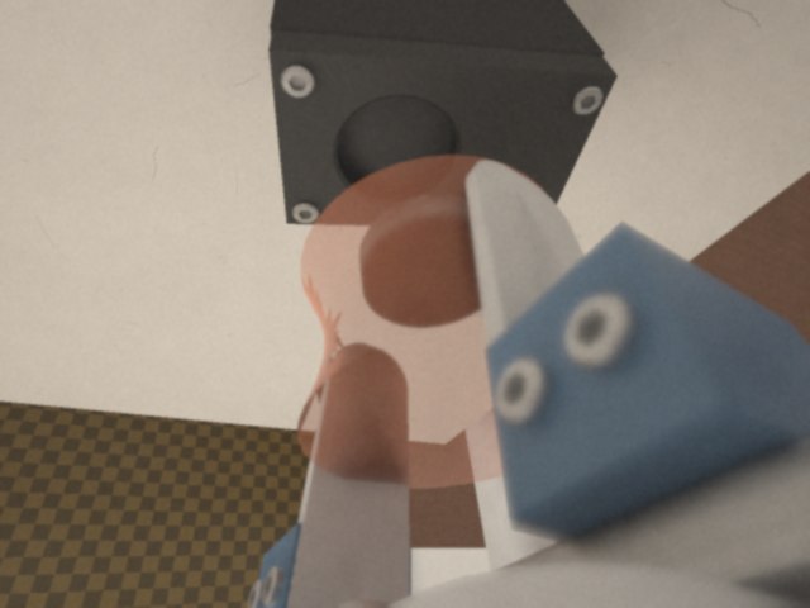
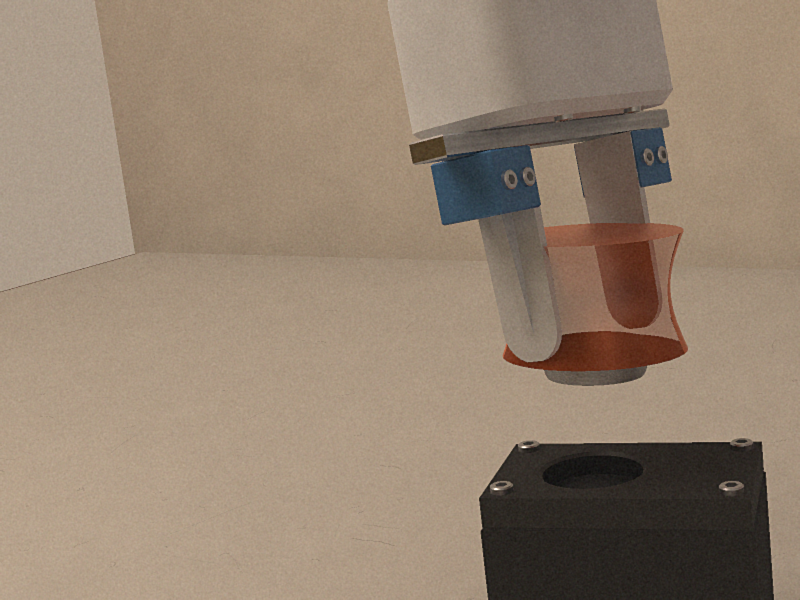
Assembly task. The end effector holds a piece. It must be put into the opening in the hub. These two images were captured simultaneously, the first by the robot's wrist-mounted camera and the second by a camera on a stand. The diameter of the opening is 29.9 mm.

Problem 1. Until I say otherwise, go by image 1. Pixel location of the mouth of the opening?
(397, 156)
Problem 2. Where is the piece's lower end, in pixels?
(427, 248)
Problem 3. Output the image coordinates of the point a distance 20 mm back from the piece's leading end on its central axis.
(444, 320)
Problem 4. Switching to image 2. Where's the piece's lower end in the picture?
(595, 374)
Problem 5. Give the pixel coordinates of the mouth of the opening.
(592, 469)
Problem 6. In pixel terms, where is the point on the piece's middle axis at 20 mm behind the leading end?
(592, 306)
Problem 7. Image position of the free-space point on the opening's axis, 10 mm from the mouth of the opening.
(589, 437)
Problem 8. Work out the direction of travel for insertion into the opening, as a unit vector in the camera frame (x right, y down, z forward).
[0.12, 0.97, 0.21]
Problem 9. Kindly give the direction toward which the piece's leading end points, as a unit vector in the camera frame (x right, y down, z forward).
[0.07, 0.99, 0.16]
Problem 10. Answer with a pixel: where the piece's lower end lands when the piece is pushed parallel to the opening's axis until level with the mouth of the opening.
(604, 471)
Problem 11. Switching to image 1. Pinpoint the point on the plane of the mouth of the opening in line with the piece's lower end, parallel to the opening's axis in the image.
(412, 164)
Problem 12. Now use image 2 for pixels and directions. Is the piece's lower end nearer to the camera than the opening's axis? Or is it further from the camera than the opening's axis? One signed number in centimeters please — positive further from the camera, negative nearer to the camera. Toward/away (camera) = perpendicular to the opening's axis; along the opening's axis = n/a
-0.29
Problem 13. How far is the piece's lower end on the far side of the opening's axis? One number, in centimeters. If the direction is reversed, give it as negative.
-0.29
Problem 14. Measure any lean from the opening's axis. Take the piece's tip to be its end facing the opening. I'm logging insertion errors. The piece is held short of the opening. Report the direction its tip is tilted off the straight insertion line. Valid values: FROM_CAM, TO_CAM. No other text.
TO_CAM
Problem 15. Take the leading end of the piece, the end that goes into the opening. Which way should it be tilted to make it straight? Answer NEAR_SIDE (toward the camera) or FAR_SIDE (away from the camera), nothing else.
FAR_SIDE
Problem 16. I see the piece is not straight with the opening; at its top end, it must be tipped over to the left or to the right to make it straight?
It must be tipped to the left.
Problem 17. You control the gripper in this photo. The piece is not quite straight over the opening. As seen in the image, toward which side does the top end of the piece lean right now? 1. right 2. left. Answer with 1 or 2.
1
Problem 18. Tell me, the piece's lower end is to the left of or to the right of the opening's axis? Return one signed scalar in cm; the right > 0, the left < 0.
0.35
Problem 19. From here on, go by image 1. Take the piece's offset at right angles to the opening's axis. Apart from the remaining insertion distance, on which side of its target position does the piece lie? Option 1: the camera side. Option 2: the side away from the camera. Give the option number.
2
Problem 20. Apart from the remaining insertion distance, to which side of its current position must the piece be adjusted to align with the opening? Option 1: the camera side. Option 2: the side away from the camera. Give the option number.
1
